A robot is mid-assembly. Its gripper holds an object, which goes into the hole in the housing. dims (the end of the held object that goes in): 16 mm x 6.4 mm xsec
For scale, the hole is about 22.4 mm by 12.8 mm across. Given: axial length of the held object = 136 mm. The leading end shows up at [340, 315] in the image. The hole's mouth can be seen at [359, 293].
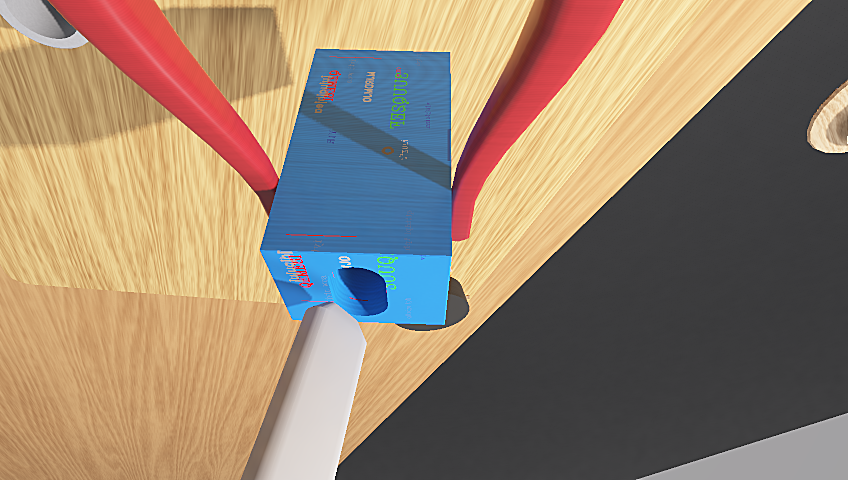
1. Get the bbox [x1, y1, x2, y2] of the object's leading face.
[322, 301, 358, 328]
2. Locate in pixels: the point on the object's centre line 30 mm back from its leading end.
[300, 447]
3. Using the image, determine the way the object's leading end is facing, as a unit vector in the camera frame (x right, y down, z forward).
[0.10, -0.63, 0.77]
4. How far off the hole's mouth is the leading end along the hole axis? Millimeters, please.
6.5 mm
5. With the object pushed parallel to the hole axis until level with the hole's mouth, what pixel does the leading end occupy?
[344, 289]
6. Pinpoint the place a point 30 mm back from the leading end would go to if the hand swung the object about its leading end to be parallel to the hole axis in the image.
[319, 463]
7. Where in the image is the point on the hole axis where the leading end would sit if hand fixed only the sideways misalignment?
[355, 319]
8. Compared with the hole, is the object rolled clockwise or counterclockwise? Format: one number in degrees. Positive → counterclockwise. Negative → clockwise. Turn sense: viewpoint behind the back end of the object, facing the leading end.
41
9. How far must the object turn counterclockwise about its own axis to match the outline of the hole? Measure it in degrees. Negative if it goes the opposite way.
-41
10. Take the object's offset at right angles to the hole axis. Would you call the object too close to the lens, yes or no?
Yes
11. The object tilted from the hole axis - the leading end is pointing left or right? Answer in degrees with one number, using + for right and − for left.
7
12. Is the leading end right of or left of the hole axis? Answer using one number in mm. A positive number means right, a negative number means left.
-3.4
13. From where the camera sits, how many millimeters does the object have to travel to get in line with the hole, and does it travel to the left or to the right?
3.4 mm, to the right
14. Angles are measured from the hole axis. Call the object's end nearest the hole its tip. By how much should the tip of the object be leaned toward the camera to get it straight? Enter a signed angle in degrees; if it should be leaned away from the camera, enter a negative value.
14°
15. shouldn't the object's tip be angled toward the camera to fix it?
yes
